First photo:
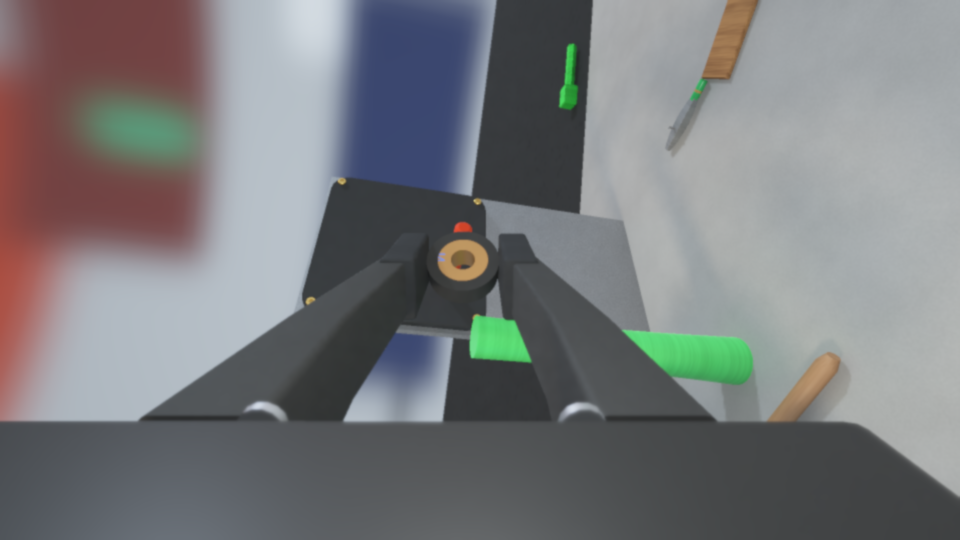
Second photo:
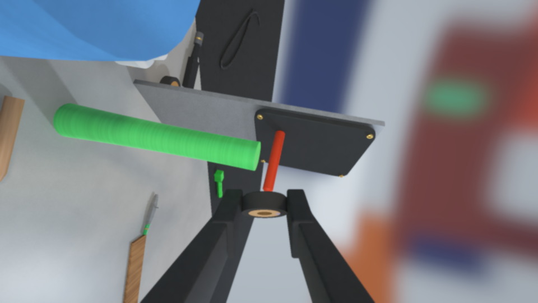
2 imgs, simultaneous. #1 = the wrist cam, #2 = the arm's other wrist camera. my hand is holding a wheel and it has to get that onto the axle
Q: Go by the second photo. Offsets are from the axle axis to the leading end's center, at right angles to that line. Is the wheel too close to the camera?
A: Yes.
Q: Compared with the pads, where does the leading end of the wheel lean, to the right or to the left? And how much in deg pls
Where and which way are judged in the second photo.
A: 0 degrees
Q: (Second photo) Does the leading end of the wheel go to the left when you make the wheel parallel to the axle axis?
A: No
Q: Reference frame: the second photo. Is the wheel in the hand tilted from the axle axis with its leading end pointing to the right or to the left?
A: Left
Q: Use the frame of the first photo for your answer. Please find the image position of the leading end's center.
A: [463, 273]
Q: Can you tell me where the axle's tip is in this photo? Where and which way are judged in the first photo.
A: [464, 227]
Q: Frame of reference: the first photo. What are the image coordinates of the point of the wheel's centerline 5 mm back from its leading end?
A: [463, 266]
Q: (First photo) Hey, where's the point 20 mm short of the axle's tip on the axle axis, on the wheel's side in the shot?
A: [472, 196]
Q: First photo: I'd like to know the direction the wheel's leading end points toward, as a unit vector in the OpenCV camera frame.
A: [-0.01, 0.57, 0.82]
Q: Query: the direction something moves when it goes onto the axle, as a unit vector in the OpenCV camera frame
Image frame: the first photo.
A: [-0.22, 0.56, 0.80]
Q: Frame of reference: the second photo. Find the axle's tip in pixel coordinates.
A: [267, 191]
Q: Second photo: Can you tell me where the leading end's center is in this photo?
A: [264, 197]
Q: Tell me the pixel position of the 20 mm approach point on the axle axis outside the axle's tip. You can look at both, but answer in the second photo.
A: [261, 218]
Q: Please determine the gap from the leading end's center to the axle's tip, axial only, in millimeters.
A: 13.9 mm
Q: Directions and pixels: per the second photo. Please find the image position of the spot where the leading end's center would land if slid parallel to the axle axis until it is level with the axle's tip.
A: [269, 175]
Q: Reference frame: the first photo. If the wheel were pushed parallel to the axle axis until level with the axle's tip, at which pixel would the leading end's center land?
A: [457, 292]
